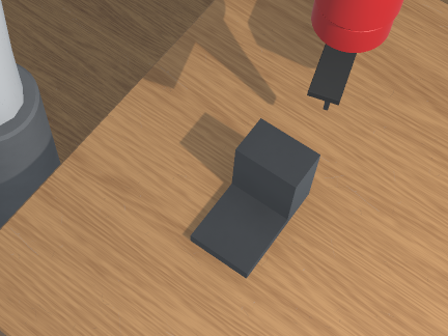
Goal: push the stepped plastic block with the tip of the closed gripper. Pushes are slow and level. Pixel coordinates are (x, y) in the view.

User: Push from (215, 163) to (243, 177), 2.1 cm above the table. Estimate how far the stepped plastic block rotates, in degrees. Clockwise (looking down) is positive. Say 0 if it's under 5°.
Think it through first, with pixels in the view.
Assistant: In the view, it goes mostly right.
The center of mass is at (266, 184). Projected to the push's height, it's at (265, 189).
The push's line passes through the center of mass.
Pushing right, through the center of mass, slides it with almost no turn.
Answer: 0
